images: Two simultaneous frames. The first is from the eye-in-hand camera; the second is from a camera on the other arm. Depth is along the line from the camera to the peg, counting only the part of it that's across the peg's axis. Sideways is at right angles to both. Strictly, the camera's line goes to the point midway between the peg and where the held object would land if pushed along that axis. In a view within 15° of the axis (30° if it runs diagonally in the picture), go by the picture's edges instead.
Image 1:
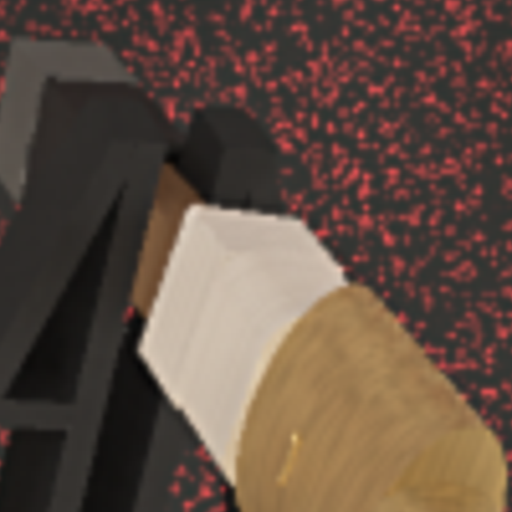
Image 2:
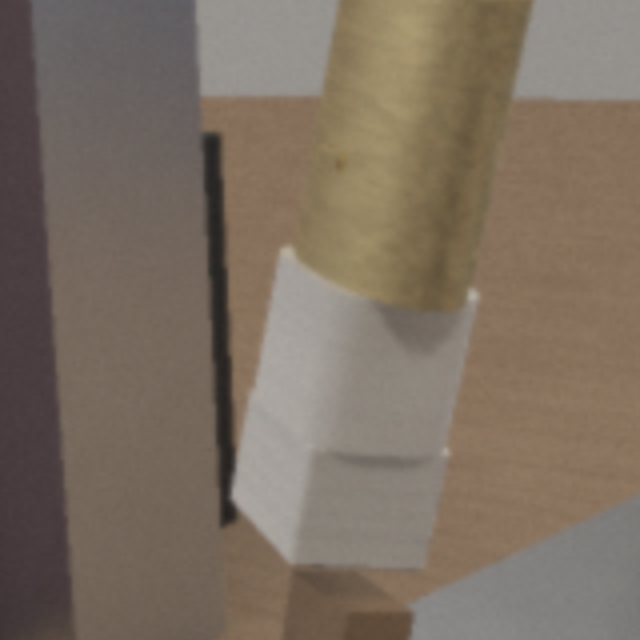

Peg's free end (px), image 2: [351, 590]
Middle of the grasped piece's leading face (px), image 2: [322, 534]
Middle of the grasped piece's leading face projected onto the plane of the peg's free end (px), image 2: [316, 577]
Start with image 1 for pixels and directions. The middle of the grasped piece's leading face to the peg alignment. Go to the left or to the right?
Right
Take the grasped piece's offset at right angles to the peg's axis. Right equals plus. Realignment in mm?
0.9 mm
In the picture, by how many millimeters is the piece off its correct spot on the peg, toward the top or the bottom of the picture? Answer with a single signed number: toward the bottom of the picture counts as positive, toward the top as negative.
-2.8 mm
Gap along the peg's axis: 3.0 mm
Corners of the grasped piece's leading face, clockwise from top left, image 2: [227, 499], [353, 504], [426, 573], [289, 567]
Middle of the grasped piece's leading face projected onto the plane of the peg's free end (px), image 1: [205, 270]
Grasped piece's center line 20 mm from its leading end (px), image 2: [381, 244]
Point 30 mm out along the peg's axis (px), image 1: [367, 492]
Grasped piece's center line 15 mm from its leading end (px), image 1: [292, 386]
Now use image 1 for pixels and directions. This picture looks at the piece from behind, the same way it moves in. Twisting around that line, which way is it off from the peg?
Clockwise.
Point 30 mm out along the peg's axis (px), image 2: [423, 136]
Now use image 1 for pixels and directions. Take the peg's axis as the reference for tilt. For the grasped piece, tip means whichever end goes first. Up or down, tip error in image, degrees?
Up 3.9°
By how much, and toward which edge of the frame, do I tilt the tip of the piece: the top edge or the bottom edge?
3.9° toward the bottom edge
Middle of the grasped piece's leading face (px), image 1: [218, 286]
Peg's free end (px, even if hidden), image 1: [212, 305]
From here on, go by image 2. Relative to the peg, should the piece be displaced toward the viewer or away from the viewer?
Toward the viewer
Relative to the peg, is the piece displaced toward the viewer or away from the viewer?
Away from the viewer
